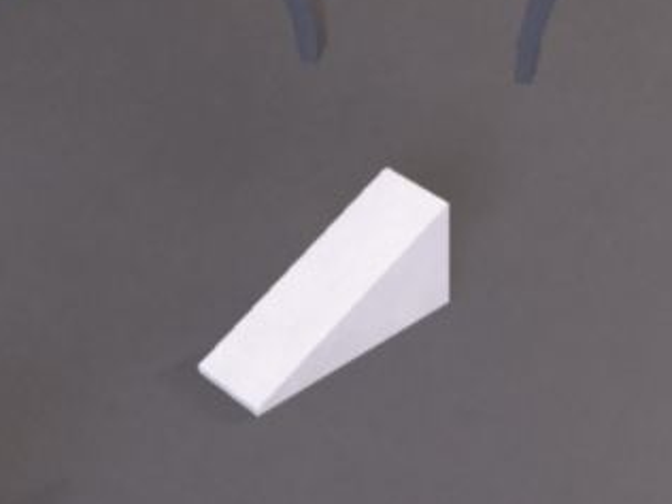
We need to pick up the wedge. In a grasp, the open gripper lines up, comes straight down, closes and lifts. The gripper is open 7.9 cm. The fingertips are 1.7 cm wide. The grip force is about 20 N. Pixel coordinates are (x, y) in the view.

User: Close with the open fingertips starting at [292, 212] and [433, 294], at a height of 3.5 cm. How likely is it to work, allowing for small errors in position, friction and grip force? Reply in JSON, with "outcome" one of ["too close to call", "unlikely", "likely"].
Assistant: {"outcome": "too close to call"}
